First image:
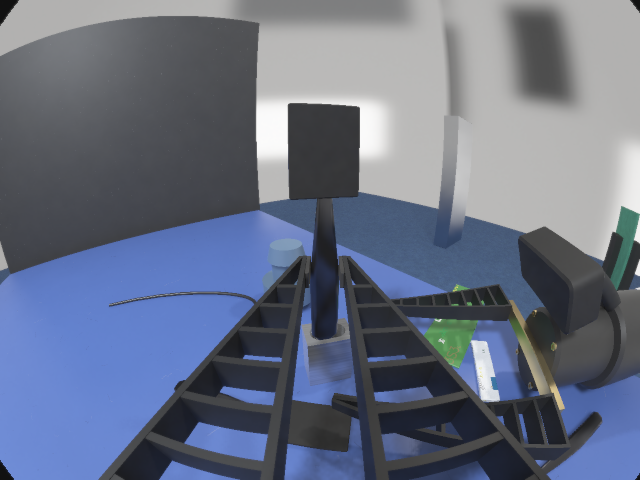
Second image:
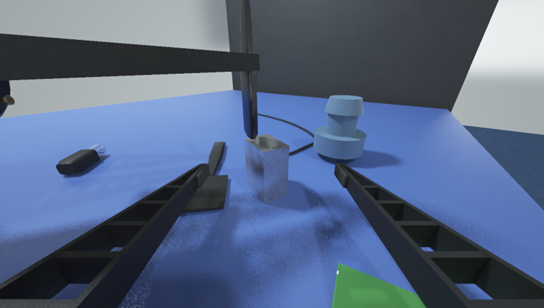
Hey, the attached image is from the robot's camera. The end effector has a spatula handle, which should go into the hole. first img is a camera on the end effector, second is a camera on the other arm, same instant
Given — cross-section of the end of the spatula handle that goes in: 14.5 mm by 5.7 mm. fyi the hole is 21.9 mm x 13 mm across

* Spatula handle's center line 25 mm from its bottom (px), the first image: [324, 301]
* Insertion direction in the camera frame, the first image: [0.00, 0.93, 0.36]
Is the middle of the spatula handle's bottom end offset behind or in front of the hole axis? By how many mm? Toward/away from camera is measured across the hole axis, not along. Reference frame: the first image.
10 mm in front
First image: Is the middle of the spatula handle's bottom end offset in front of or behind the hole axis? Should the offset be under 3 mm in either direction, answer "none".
In front
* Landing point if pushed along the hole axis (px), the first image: [324, 342]
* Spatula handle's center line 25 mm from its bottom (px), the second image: [249, 99]
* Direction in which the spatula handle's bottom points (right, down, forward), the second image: [0.00, 0.90, 0.43]
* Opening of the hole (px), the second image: [265, 141]
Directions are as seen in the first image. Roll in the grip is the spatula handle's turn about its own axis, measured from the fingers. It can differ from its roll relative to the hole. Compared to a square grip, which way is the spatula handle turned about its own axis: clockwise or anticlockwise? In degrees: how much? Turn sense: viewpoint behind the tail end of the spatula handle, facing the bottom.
14° anticlockwise
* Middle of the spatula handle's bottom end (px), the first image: [324, 337]
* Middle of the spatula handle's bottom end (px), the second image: [251, 137]
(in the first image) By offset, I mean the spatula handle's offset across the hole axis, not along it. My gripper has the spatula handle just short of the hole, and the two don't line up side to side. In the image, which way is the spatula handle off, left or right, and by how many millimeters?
Left, 2 mm
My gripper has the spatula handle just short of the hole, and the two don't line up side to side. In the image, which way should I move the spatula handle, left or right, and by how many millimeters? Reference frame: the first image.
Right, 2 mm
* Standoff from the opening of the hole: 4 mm
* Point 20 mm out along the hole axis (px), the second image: [265, 113]
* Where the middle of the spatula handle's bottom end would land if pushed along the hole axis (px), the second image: [251, 142]
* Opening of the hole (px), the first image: [327, 331]
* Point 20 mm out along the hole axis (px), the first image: [327, 304]
